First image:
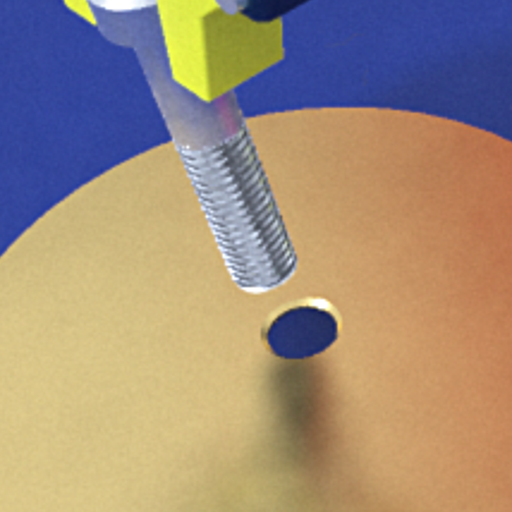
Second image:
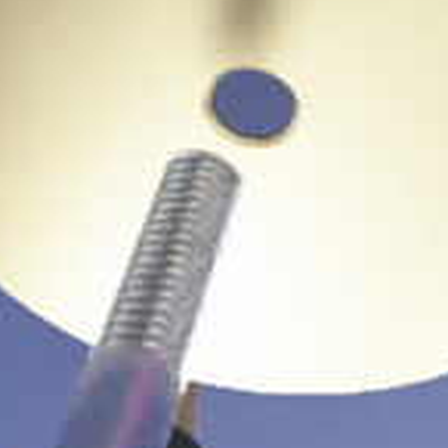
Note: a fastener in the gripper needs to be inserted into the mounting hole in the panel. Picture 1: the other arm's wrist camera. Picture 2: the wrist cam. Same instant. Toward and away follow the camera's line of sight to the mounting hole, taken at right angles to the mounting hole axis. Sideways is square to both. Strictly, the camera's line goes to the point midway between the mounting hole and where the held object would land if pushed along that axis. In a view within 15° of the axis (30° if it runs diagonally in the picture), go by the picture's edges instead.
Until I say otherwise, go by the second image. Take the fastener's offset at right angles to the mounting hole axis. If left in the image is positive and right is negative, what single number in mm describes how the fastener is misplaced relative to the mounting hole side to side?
+3 mm
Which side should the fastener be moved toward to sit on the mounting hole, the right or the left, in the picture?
right
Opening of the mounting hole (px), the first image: x=301, y=328
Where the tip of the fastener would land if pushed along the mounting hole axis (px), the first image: x=280, y=321
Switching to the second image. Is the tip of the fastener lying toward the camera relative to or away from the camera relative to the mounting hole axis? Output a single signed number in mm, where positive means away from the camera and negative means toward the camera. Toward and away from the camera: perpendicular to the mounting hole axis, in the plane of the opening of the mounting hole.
2
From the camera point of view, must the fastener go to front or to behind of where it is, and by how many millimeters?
To front, 2 mm
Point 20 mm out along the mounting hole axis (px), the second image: x=222, y=218
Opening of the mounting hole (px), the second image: x=251, y=109
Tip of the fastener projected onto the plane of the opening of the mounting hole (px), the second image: x=223, y=116
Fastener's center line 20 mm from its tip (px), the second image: x=158, y=308
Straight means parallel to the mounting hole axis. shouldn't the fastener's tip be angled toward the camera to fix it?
no
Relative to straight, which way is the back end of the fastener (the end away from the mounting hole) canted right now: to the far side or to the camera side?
Far side
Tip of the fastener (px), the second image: x=205, y=177
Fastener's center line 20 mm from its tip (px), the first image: x=226, y=173
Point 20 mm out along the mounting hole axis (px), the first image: x=278, y=237
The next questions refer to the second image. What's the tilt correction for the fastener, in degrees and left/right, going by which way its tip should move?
3° left
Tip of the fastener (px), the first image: x=266, y=269
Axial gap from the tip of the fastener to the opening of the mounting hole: 12 mm
